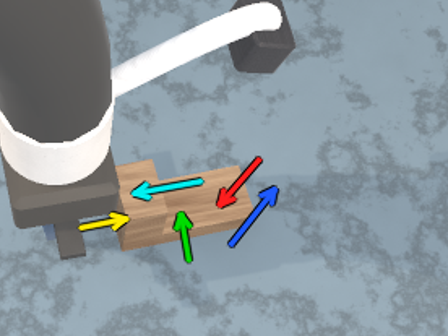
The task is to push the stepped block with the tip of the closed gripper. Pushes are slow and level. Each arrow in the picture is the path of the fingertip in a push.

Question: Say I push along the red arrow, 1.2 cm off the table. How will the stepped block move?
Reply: It slides, and turns clockwise by about 10° (seen from above).
